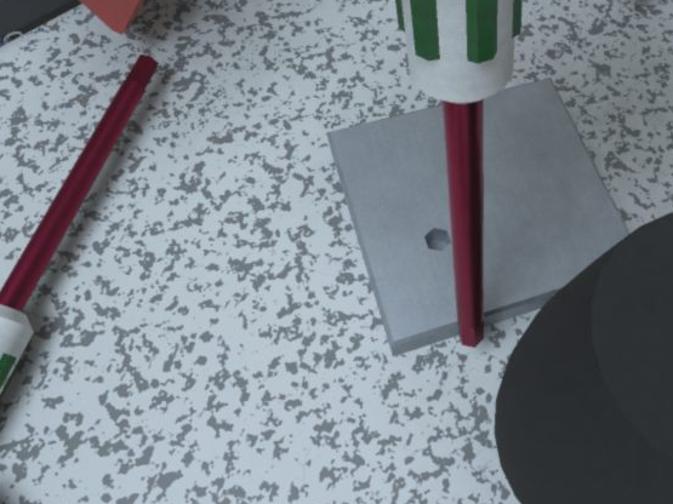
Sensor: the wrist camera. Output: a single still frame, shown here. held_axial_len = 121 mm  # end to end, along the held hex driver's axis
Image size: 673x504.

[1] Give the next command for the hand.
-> Swing the held hex driver's tail end 5 degrees right and 10 degrees toward the camera, pivoting on its tip. Twist it 3 degrees counterclockwise, as seen from its tail end. Move the held hex driver 11 mm left and 26 mm away from the camera. Then slide it straight in.
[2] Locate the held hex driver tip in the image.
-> (471, 337)
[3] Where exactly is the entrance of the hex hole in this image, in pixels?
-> (437, 239)
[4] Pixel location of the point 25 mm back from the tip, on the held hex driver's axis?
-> (469, 280)
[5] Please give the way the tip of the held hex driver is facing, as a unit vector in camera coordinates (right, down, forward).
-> [0.01, 0.63, 0.78]
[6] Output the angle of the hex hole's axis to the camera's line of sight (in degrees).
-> 25
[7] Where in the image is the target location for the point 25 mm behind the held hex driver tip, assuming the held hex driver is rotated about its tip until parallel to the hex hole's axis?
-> (478, 300)
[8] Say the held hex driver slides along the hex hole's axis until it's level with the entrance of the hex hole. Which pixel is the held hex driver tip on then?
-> (470, 340)
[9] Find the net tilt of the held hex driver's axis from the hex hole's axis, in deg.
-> 11
